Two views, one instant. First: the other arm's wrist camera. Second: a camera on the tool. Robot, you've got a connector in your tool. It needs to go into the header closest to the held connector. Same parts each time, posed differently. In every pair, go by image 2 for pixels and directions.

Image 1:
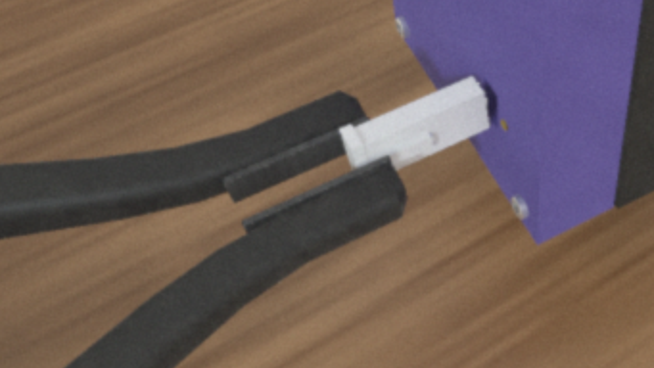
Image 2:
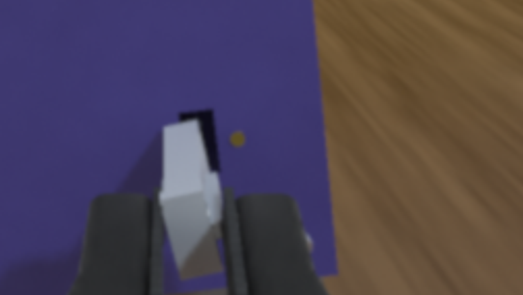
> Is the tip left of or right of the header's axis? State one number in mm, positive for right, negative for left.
-1.6

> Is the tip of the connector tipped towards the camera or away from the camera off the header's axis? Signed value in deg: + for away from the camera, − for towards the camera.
-2

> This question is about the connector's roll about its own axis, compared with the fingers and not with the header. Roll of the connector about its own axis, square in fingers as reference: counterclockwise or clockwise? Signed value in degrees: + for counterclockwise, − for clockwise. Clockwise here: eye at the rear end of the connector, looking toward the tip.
13

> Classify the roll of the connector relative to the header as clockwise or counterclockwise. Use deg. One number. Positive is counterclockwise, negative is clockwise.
6
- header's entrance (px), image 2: (199, 143)
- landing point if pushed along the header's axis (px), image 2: (187, 150)
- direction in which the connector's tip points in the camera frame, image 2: [0.00, -0.32, 0.95]
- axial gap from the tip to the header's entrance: 0.8 mm

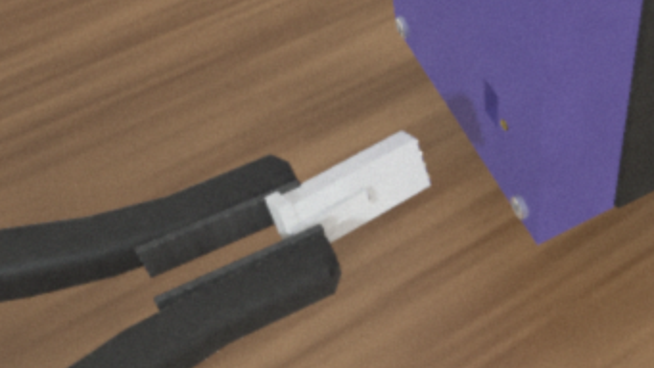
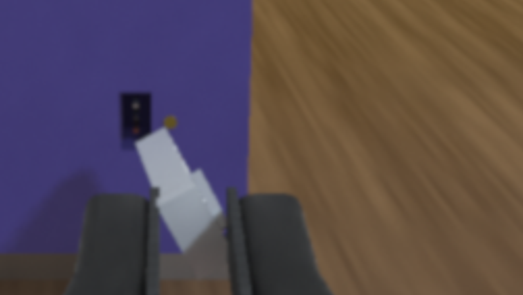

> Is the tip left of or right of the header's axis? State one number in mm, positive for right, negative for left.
4.4

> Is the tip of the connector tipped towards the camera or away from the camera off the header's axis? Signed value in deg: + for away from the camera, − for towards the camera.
4

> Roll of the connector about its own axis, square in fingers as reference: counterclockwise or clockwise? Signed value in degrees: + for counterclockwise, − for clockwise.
27

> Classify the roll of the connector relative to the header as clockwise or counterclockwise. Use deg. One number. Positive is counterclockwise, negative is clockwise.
27
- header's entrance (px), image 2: (135, 121)
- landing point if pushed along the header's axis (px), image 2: (165, 119)
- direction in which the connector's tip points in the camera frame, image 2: [-0.16, -0.25, 0.96]
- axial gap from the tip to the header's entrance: 15.8 mm

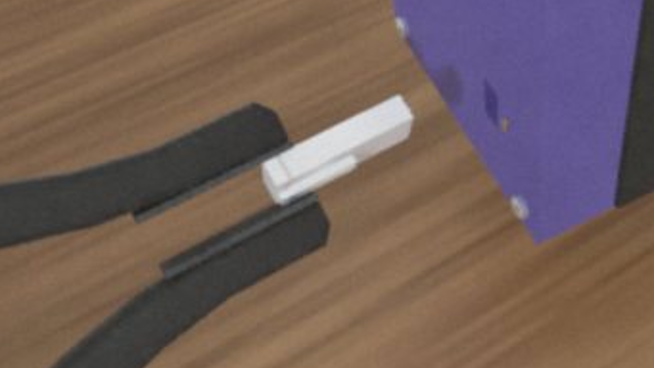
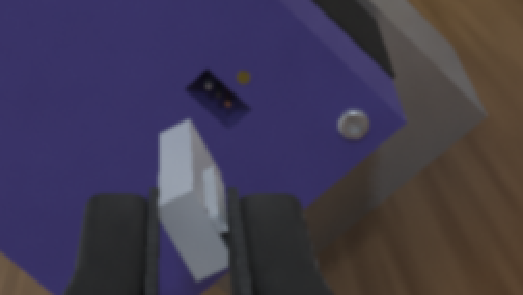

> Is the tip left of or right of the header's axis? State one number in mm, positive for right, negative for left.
-3.4

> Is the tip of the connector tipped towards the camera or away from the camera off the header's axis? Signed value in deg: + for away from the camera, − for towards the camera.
4

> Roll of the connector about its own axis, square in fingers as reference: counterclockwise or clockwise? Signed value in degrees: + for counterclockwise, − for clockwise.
28

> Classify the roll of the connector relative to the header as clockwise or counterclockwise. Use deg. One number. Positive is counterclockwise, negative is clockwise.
-18
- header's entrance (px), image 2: (218, 99)
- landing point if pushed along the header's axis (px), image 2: (194, 108)
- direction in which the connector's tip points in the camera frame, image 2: [0.00, -0.32, 0.95]
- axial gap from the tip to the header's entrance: 14.2 mm

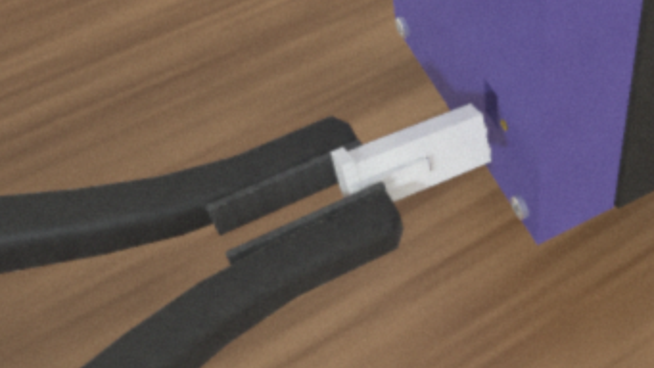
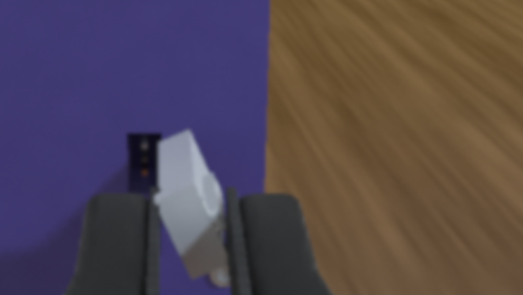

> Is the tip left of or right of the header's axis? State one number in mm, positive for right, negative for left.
5.9

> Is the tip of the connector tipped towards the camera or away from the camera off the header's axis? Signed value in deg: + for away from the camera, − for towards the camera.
3

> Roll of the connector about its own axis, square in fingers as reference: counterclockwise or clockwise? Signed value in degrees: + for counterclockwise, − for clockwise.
24

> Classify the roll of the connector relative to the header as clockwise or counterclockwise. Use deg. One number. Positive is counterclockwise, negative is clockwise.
24
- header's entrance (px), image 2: (144, 163)
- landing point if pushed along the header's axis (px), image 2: (186, 151)
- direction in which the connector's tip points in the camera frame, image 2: [-0.01, -0.23, 0.97]
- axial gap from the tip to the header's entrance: 4.7 mm

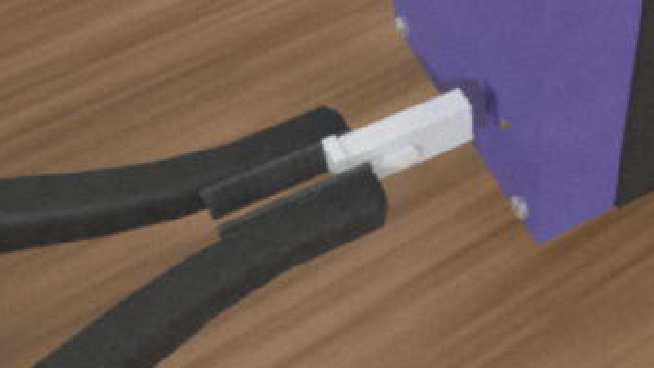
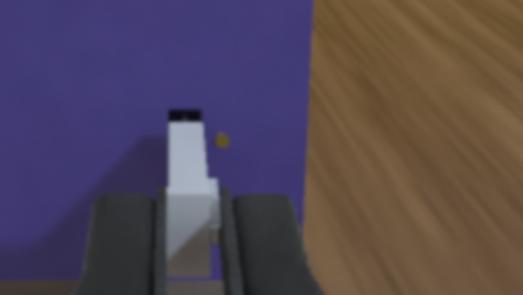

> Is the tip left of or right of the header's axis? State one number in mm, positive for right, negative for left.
0.0

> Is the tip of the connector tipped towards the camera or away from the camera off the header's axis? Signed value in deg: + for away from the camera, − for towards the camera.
0

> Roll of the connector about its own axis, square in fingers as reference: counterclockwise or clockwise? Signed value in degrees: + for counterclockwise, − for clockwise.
0

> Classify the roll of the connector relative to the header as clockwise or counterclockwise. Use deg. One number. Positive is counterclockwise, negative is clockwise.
0
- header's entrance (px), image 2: (184, 140)
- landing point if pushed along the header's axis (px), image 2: (184, 140)
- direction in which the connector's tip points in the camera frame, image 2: [0.00, -0.32, 0.95]
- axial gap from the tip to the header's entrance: 4.5 mm
